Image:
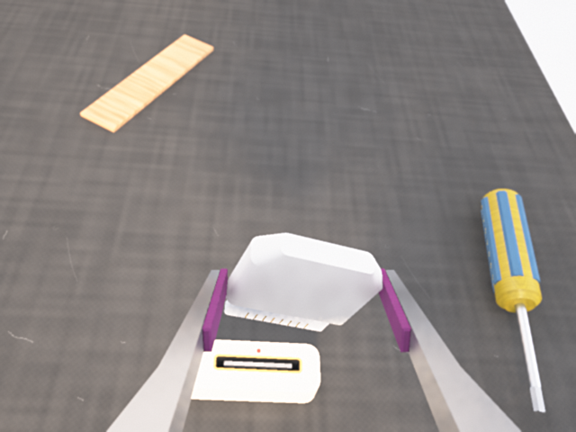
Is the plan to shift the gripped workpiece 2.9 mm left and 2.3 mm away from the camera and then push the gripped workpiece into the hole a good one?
No. Tilt the gripped workpiece's back end 16° left, pivoting on its bottom. Then make that move, and push it straight in.
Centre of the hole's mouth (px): (258, 363)
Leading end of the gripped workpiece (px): (274, 316)
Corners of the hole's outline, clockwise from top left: (216, 355), (300, 359), (300, 371), (215, 368)
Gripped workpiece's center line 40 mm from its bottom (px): (327, 255)
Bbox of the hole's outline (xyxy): [215, 355, 300, 371]
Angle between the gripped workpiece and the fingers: 58°
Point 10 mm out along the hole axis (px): (259, 353)
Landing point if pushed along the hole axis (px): (264, 370)
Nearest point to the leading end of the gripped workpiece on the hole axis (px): (267, 308)
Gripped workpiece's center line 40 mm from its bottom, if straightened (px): (288, 247)
